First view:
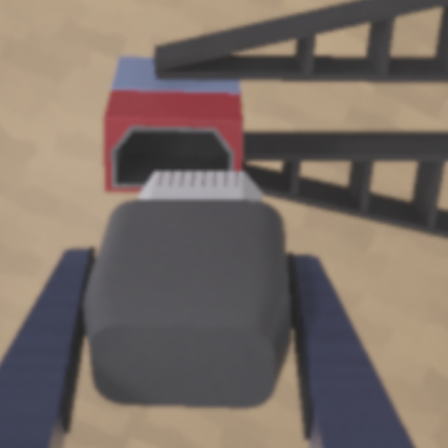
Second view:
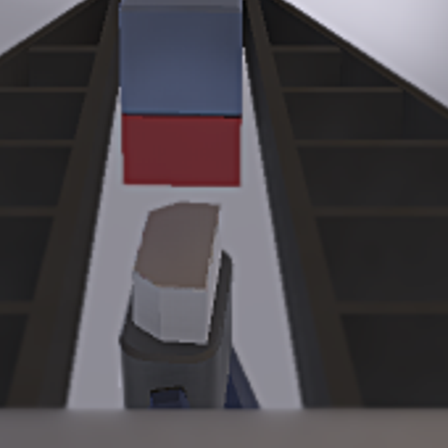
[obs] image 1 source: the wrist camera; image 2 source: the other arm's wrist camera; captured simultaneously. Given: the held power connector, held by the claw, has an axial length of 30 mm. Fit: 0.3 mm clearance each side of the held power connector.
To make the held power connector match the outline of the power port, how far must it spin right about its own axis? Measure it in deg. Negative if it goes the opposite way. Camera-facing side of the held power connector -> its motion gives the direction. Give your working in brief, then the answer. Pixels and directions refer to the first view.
Across its tip, its midline runs from (140, 198) to (263, 198)
Matched to the power port, that would run from (140, 194) to (263, 203)
So it's rolled about 4° left
So: 4
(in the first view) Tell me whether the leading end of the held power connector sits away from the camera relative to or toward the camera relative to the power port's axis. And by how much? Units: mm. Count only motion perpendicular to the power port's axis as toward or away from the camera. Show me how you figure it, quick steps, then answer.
The first view: tip at (201, 198), power port at (172, 158)
The second view: tip at (177, 241), power port at (186, 143)
Let g be the gap along the axis, d the offset away from the first view's camera, and s the offset to the right in the first view
s ≈ 4.9 mm
In the first view it looks 5.6 mm out along the axis: 0.55 g + 0.83 d - 0.03 s = 5.6
In the second view it looks 12.9 mm out along the axis: 0.89 g + 0.02 d + 0.46 s = 12.9
Solving: g = 12.0 mm, d = -1.0 mm
So: 1.0 mm toward
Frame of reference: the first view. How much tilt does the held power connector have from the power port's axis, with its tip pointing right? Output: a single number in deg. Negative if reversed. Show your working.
Tip at (201, 198)
30 mm back along its center line: (181, 367)
If it were straight, that would be at (199, 368)
The difference has a component of 17.9 px left
At about 8.83 px/mm, that's 17.9 / 8.83 = 2.0 mm
Its back end leans asin(2.0 / 30) = 4° that way, so its tip points right
So: 4
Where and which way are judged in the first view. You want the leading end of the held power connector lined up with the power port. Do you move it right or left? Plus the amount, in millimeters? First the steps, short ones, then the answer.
Tip at (201, 198), power port at (172, 158)
Gap along the axis ≈ 12.0 mm
Pushed straight in, it lands at (201, 153)
Its miss has a component of 28.6 px right
Scale that way ≈ 5.85 px/mm
Offset = 28.6 / 5.85 = 4.9 mm
So: 4.9 mm left
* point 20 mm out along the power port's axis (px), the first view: (166, 239)
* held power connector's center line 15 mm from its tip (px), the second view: (178, 332)
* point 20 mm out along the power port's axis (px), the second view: (187, 272)
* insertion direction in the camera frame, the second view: [-0.01, -0.94, -0.34]
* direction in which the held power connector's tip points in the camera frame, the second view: [-0.01, -0.91, -0.40]
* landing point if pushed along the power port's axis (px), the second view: (176, 160)
